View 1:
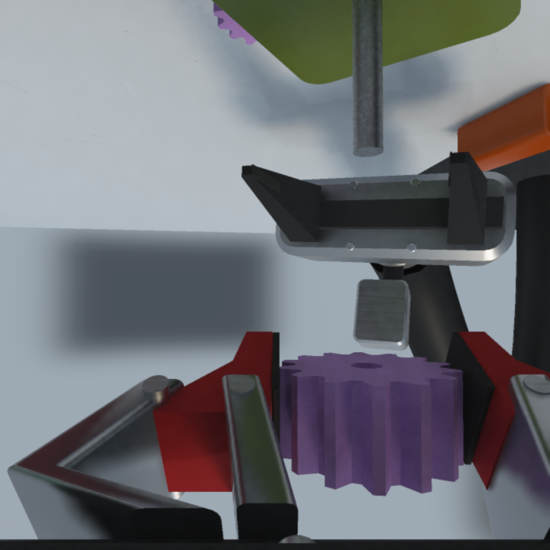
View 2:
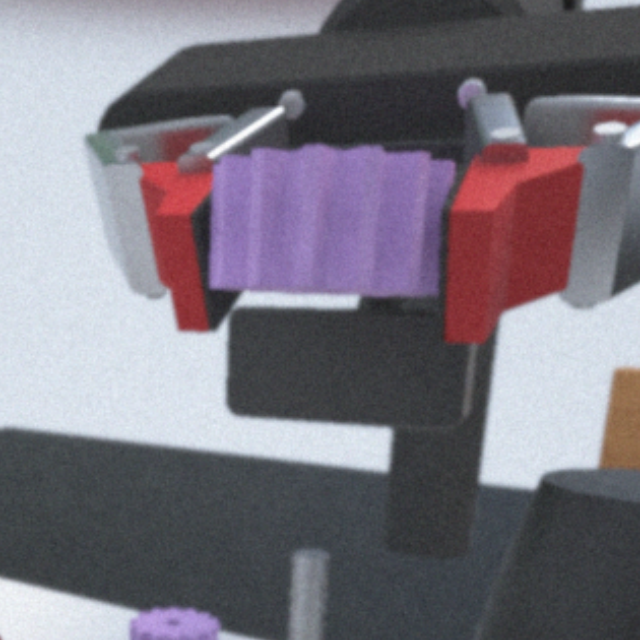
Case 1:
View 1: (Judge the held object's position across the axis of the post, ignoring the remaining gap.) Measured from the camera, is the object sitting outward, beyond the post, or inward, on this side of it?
Outward
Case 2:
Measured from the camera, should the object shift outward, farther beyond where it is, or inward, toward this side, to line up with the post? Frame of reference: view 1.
Inward
